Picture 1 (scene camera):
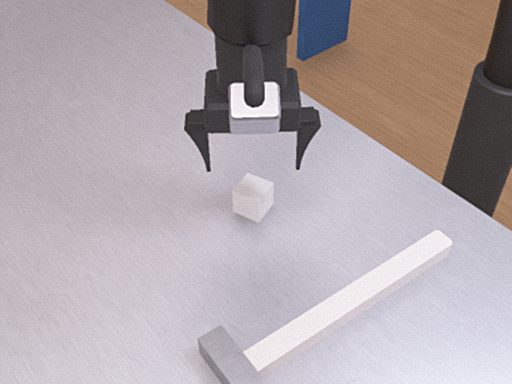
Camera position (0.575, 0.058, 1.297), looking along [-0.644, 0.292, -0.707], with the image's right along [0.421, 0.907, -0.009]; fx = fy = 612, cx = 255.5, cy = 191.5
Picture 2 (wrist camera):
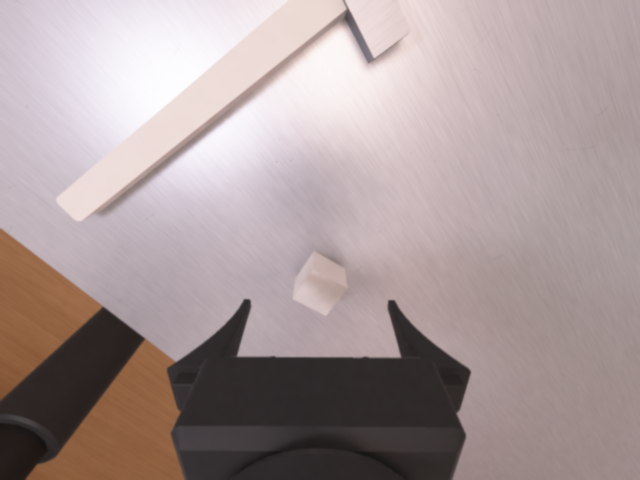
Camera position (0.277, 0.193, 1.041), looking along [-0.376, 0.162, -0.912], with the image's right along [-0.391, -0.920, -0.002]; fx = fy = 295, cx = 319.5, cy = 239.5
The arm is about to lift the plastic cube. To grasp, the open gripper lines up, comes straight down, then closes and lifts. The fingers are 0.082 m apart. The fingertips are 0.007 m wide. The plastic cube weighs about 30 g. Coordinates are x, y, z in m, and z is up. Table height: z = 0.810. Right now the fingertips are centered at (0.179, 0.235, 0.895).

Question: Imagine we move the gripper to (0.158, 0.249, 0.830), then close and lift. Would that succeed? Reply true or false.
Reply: true

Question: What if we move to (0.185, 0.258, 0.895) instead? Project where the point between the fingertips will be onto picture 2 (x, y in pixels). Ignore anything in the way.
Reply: (281, 308)

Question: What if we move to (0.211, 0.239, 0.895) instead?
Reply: (290, 262)

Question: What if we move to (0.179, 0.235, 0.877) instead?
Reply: (319, 286)
